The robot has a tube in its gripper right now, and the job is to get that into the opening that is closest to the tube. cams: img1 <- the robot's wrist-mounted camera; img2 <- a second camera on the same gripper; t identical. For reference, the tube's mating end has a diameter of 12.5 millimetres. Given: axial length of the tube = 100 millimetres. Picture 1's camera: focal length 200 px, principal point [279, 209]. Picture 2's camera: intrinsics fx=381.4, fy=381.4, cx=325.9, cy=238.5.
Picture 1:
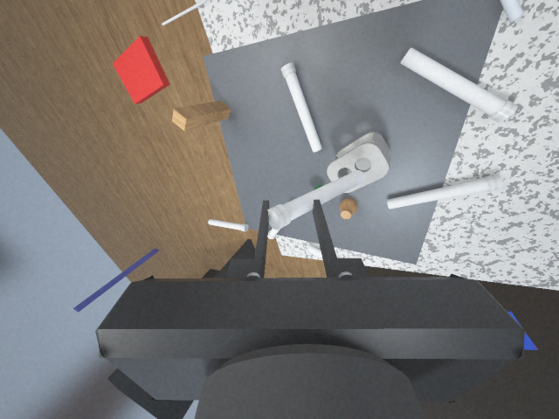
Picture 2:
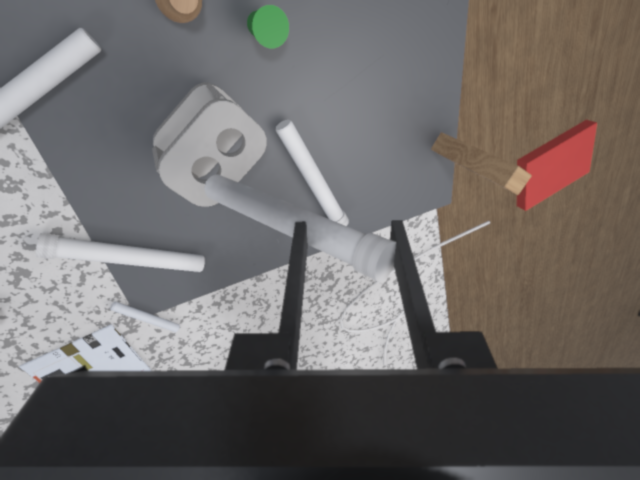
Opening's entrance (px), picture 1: [362, 165]
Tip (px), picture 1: [359, 176]
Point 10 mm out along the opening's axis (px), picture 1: [361, 168]
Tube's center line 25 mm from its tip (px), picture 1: [342, 185]
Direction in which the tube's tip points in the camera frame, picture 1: [0.78, -0.37, 0.51]
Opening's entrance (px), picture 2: [206, 170]
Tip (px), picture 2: [214, 186]
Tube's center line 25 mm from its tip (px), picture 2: [247, 201]
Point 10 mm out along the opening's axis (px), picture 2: [209, 177]
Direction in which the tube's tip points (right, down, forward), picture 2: [-0.76, -0.34, 0.55]
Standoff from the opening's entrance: 26 mm
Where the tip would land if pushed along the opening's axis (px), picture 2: [205, 168]
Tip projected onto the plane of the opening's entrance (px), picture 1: [362, 166]
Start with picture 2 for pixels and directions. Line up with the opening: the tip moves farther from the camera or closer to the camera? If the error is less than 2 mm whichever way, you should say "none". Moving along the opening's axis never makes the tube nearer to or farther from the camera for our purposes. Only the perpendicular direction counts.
none
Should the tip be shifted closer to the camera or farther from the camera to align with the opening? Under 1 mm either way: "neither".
Farther
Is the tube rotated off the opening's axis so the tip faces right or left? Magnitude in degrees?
25.0° left
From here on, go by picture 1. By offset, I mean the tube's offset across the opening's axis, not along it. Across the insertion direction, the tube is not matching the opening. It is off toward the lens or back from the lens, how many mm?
Back from the lens, 1 mm.
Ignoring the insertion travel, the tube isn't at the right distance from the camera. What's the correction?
Bring it closer to the camera.
